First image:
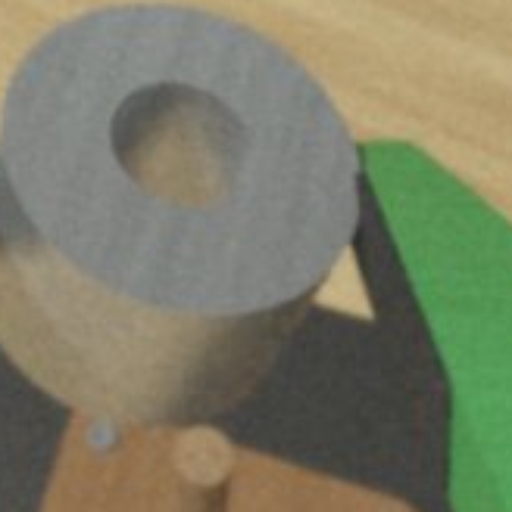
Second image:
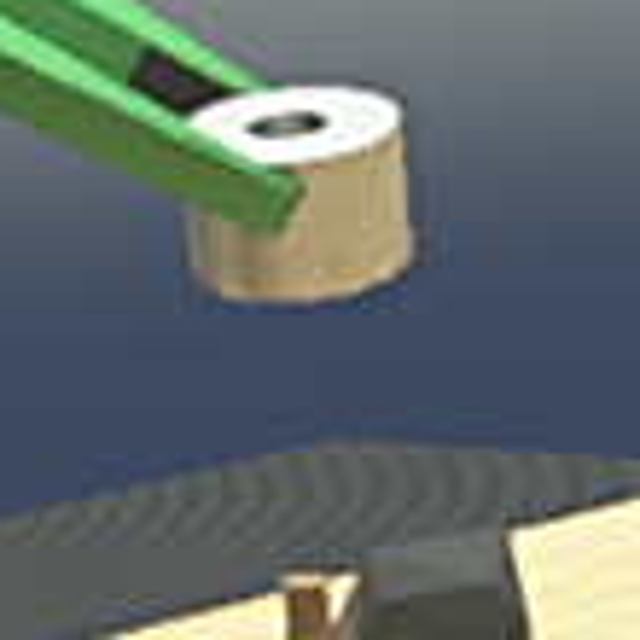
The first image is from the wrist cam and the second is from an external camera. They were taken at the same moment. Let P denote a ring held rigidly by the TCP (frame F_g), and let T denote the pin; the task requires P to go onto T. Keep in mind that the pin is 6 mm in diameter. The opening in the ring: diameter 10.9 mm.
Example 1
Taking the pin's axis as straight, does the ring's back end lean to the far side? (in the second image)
No
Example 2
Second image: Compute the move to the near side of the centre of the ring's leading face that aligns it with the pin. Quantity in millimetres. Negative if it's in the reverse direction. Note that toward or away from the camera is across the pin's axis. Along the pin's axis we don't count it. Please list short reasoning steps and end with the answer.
The second image: bottom at x=302, y=262, pin at x=304, y=580
The first image: bottom at x=132, y=265, pin at x=203, y=455
Let g be the gap along the axis, d the offset away from the second image's camera, and s the offset to the right in the second image
s ≈ 3.5 mm
In the second image it looks 40.1 mm out along the axis: 0.98 g + 0.18 d = 40.1
In the first image it looks -6.5 mm across the axis (right is positive): -0.94 d - 0.34 s = -6.5
Solving: g = 39.9 mm, d = 5.6 mm
Answer: 5.6
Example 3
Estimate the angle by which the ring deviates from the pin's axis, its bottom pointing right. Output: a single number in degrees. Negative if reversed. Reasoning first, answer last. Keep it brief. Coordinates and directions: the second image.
Bottom at x=302, y=262
10 mm back along its center line: x=294, y=188
If it were straight, that would be at x=294, y=184
The difference has a component of 0.6 px left
At about 8.01 px/mm, that's 0.6 / 8.01 = 0.1 mm
Its back end leans asin(0.1 / 10) = 1° that way, so its bottom points right
Answer: 1
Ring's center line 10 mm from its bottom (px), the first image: x=157, y=202
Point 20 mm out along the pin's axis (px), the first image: x=205, y=381
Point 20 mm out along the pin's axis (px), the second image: x=289, y=424
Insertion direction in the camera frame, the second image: [0.11, 0.99, 0.08]
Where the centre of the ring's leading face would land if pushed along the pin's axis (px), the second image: x=331, y=570
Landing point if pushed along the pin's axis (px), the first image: x=143, y=435
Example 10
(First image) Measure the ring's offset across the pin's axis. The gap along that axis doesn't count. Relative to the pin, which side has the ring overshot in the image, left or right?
Left
